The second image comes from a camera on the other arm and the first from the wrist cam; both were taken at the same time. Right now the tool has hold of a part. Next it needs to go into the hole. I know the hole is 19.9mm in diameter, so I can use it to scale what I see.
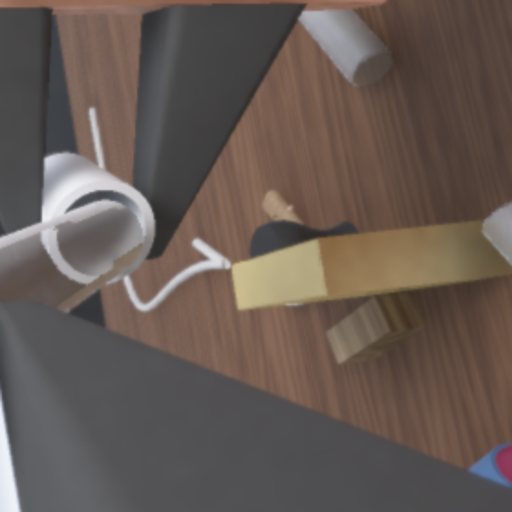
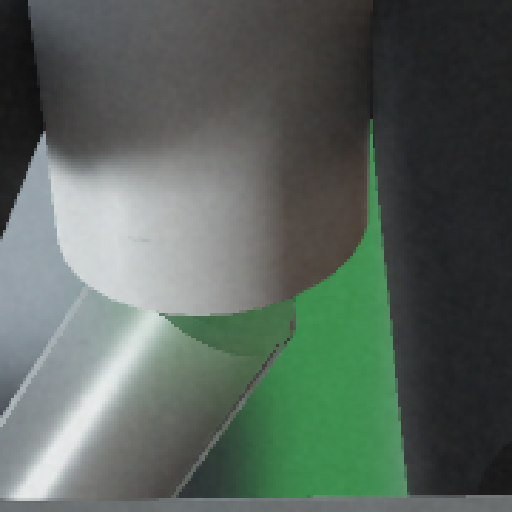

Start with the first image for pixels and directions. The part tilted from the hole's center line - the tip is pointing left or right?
Right
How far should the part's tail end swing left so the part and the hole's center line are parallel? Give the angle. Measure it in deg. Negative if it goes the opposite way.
-32.1
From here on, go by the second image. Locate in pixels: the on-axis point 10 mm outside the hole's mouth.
(220,311)
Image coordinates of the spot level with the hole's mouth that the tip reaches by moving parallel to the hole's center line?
(214,213)
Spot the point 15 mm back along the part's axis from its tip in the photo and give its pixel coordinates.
(127,397)
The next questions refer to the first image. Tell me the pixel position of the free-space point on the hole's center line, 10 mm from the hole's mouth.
(112,245)
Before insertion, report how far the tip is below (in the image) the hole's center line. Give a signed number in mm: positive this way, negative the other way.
-1
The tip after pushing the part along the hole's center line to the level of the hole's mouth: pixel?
(101,231)
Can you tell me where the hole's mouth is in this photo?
(101,234)
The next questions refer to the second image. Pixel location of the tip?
(217,266)
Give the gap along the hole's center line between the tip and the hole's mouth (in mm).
5
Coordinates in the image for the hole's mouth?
(214,209)
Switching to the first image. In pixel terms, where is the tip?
(107,237)
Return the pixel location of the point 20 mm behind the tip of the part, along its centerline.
(74,254)
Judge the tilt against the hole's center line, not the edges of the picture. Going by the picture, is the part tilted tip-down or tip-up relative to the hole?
tip-down
